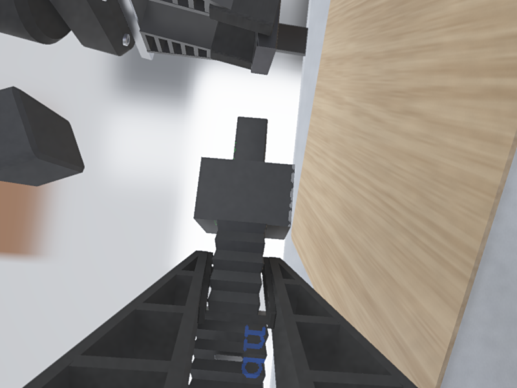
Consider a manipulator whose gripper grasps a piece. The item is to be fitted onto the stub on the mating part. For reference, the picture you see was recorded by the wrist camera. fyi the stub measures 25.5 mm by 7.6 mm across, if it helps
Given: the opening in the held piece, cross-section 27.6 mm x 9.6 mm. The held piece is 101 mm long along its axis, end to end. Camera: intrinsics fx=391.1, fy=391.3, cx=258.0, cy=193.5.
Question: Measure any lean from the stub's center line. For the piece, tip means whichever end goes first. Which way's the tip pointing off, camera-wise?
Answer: Away from the camera.

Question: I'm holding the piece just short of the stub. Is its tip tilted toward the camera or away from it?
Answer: Away from the camera.

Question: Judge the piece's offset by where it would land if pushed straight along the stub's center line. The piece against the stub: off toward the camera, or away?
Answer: away

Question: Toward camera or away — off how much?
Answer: 10.9 mm away from the camera.

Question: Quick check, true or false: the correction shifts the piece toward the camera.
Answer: True

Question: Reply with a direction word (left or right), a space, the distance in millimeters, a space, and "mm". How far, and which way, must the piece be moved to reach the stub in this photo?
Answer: right 0.9 mm

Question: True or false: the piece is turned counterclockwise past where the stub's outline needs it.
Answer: True

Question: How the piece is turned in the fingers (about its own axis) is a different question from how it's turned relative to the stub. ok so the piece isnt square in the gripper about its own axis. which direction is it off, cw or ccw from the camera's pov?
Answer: ccw
